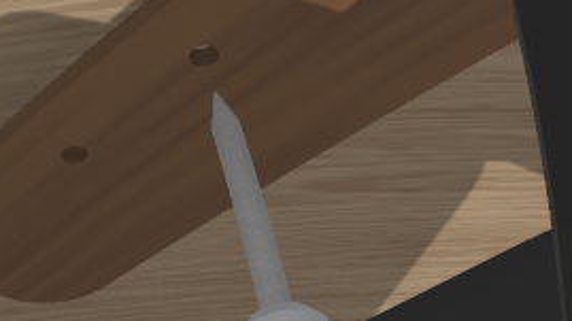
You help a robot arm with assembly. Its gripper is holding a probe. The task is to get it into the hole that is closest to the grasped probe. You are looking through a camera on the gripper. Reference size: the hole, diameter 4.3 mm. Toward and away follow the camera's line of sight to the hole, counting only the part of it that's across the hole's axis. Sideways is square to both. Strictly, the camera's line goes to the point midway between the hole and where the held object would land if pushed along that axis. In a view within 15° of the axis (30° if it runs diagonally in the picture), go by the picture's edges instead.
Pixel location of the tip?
[215, 93]
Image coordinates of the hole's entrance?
[204, 55]
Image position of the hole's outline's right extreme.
[219, 53]
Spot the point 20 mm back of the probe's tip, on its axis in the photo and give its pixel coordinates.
[250, 210]
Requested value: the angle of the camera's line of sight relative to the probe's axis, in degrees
50
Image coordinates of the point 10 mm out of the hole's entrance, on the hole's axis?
[216, 105]
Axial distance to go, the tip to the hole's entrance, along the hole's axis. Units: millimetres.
7.1 mm
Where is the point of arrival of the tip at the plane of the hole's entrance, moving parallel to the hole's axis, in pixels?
[207, 58]
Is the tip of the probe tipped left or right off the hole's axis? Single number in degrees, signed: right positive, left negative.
-4
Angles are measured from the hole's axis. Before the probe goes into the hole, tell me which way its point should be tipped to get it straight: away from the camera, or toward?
Away
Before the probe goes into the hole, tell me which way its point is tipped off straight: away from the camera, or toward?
Toward
